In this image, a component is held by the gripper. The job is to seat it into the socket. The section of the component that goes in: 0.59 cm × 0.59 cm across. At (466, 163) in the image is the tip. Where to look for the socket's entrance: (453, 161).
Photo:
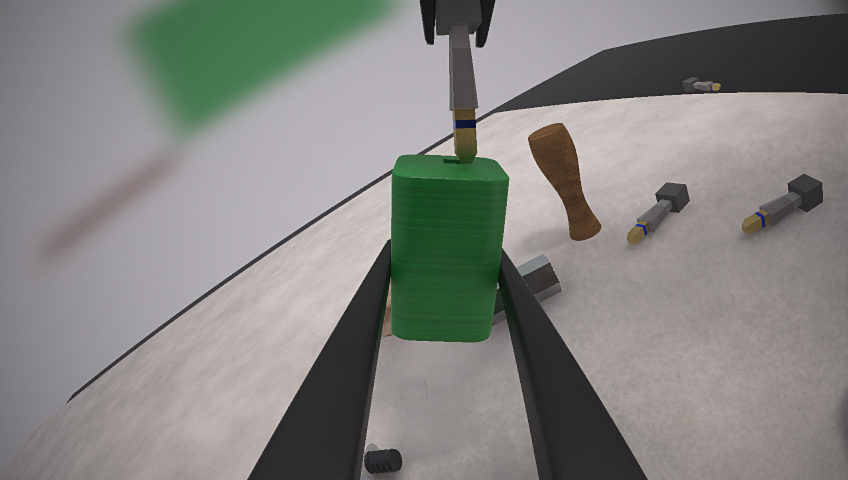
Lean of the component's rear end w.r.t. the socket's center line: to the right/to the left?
Left

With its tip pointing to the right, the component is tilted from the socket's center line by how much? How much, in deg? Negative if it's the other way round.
+6

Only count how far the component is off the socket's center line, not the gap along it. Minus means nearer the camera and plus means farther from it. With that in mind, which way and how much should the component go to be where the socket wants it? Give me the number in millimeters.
+4 mm

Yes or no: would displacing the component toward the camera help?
No

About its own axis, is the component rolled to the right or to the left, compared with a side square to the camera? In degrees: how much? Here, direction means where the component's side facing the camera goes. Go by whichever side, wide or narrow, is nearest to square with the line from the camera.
8 deg right

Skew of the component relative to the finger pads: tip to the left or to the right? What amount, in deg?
5 deg right

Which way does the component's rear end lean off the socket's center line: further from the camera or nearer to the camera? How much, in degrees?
7 deg further

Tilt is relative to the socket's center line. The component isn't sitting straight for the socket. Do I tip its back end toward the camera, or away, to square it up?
Toward

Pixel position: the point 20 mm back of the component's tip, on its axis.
(462, 95)

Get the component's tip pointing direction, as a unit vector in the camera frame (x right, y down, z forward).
[0.06, 0.97, 0.25]

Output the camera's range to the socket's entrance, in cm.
12.5 cm

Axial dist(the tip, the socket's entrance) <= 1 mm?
Yes

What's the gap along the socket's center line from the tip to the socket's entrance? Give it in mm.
0 mm

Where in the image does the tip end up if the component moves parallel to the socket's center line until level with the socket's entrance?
(466, 164)

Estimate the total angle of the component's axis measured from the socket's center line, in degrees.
10
